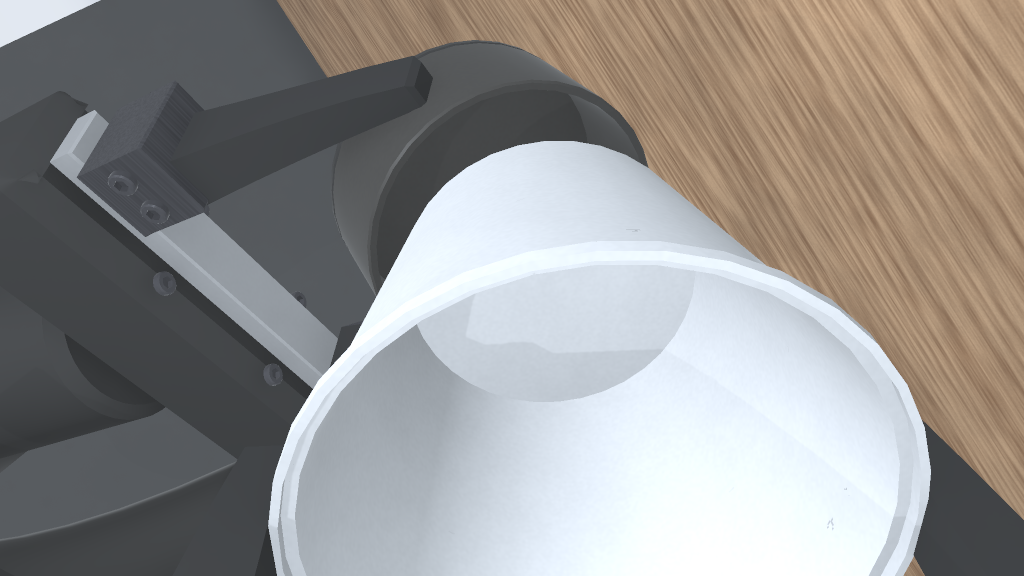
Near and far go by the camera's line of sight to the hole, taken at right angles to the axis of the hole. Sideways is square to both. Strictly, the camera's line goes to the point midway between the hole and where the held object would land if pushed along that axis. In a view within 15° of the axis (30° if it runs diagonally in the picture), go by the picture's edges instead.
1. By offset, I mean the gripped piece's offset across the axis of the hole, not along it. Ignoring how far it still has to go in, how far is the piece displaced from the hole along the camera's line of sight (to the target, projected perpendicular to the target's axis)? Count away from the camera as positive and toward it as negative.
-1.9 mm

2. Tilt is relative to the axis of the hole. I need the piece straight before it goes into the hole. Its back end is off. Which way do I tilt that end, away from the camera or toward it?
Away from the camera.

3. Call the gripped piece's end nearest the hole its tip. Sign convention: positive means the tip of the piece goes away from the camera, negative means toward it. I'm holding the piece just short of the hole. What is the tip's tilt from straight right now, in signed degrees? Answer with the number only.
13

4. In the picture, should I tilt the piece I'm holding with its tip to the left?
Yes

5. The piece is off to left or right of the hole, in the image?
Left
